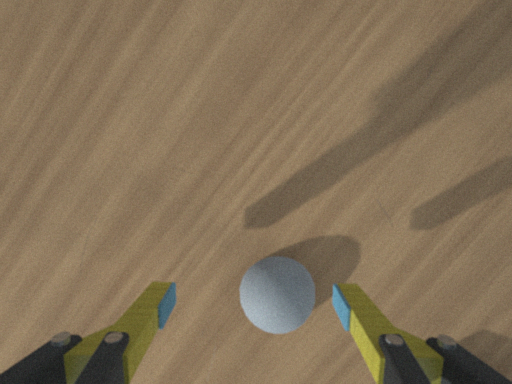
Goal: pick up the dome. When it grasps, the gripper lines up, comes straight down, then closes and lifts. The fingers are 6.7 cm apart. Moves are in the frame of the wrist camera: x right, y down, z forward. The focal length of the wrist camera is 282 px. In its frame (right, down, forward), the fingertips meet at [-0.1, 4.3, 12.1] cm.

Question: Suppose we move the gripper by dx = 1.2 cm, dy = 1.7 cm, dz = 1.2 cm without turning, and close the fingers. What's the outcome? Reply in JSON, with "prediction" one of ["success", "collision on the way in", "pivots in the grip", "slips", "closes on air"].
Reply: {"prediction": "slips"}

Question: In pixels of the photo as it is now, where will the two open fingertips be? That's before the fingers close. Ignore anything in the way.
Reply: [208, 318] and [351, 319]

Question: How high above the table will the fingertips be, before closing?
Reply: 1.2 cm

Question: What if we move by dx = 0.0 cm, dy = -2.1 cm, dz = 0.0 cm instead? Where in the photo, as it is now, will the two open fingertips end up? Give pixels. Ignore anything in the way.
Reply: [176, 242] and [332, 244]

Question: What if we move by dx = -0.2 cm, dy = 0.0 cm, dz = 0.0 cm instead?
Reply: [171, 292] and [328, 293]

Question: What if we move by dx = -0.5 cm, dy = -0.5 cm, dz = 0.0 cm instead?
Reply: [164, 280] and [321, 281]
